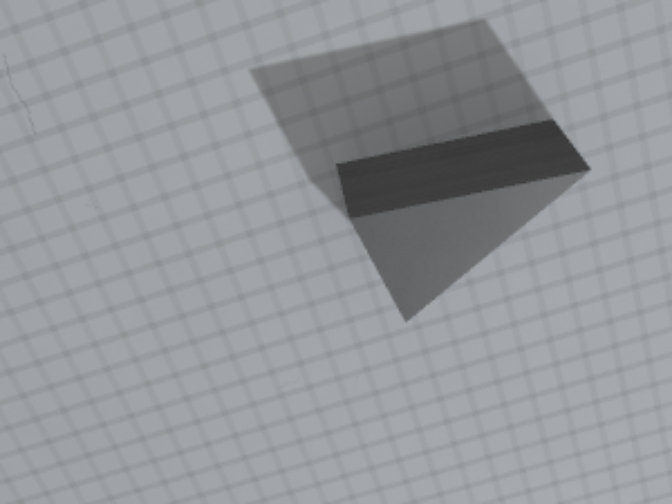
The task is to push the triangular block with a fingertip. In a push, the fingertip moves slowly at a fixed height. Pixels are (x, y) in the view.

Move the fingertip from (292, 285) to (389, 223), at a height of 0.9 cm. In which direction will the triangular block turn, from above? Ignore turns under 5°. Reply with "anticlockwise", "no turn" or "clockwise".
no turn

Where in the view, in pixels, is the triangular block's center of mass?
(435, 209)
